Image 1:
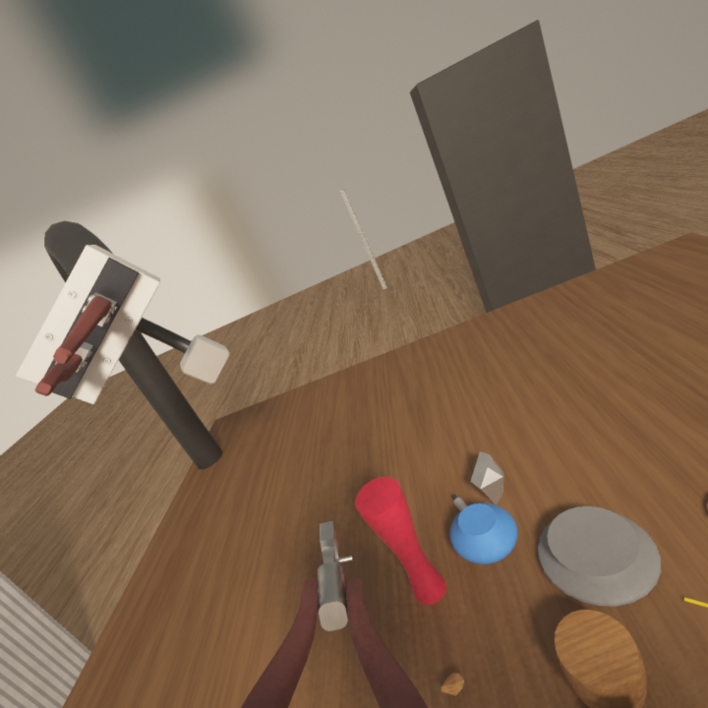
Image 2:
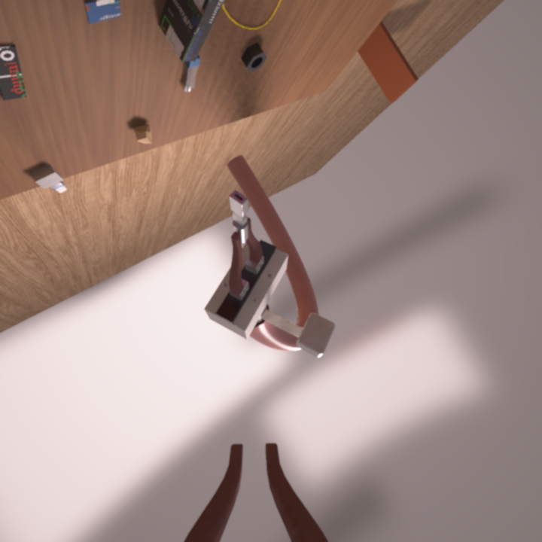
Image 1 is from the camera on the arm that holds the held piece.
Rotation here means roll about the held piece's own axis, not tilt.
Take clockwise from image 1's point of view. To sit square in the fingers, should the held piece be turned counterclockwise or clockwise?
Clockwise
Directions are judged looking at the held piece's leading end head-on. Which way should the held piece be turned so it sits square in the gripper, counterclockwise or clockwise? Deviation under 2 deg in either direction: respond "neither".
Counterclockwise
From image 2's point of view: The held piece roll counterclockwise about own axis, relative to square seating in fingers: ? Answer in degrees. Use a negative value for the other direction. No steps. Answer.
-10
